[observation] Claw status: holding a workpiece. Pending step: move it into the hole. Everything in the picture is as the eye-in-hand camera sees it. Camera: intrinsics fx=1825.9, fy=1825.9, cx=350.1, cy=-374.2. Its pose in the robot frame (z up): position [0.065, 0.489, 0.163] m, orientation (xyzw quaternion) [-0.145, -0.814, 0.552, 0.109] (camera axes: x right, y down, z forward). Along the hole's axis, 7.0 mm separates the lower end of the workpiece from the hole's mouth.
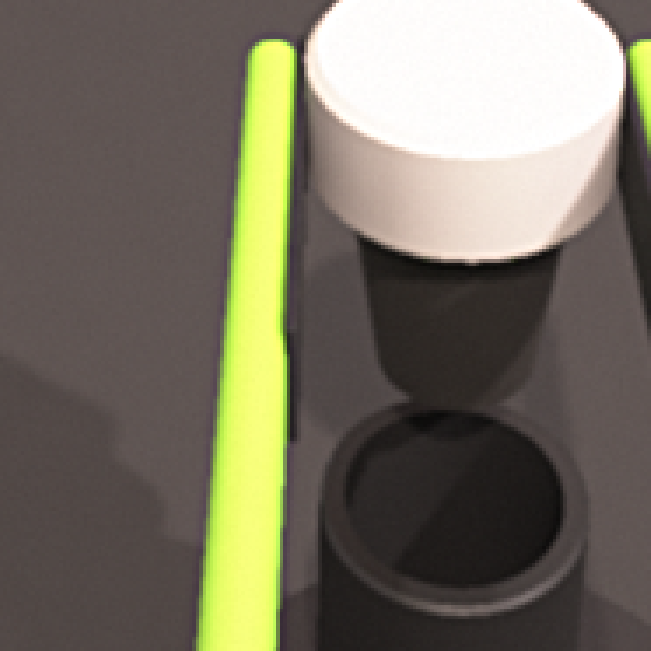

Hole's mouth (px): (454, 494)
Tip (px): (456, 348)
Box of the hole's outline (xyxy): [344, 409, 565, 589]
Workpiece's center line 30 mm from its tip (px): (464, 61)
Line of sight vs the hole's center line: 43 degrees
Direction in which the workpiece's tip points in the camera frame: [0.00, 0.93, 0.37]
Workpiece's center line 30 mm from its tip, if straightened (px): (470, 61)
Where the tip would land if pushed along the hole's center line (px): (453, 409)

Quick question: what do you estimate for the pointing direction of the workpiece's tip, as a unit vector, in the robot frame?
[-0.02, 0.01, -1.00]

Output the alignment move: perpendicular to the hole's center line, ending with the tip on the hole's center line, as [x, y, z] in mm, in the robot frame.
[3.7, 8.7, 0.0]

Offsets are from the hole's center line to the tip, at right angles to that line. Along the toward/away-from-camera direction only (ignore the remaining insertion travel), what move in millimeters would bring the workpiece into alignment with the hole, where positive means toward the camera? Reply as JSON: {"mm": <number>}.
{"mm": 9.4}

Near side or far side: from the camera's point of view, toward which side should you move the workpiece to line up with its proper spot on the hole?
Near side

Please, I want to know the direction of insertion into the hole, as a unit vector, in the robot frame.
[0.00, 0.00, -1.00]

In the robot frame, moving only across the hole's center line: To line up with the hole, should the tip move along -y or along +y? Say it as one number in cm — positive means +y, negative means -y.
0.87
